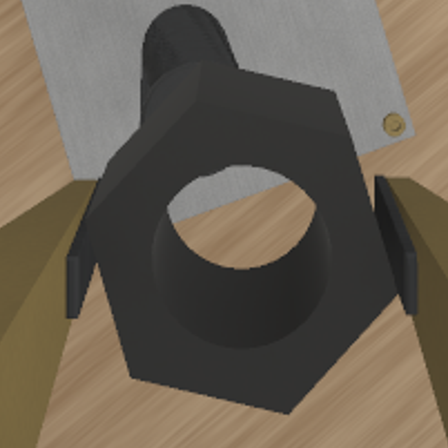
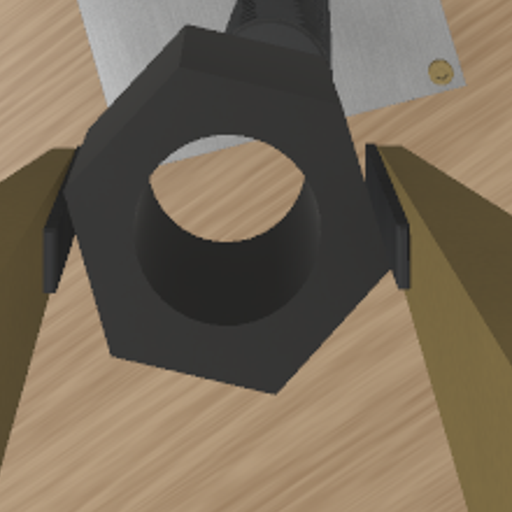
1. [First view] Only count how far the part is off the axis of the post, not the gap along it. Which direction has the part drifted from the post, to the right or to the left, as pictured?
It has drifted to the right.
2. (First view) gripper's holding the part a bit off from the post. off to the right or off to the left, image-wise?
to the right
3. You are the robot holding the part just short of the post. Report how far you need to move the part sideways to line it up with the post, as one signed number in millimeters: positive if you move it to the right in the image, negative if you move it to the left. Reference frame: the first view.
-5.0 mm
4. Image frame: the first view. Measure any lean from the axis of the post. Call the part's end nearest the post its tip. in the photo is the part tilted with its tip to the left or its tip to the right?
right
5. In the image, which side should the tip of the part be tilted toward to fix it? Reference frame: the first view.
Left
